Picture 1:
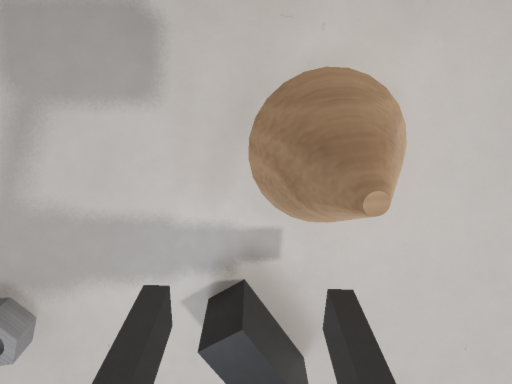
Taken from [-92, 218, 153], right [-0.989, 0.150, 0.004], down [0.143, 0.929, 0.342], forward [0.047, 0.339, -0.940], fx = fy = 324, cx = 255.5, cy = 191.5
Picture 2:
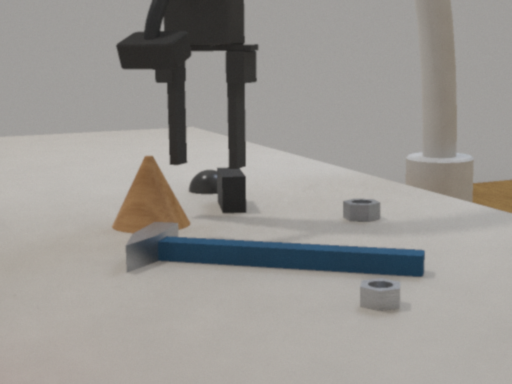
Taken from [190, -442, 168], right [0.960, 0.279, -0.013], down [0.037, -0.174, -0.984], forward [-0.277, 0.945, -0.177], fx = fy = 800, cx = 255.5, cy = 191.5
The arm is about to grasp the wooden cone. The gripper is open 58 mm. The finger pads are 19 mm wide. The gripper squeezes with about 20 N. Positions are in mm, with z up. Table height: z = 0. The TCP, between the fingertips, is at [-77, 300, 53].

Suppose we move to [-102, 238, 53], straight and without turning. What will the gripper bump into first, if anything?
The wooden cone

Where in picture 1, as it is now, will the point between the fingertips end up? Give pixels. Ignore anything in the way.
[296, 135]

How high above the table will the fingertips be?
53 mm
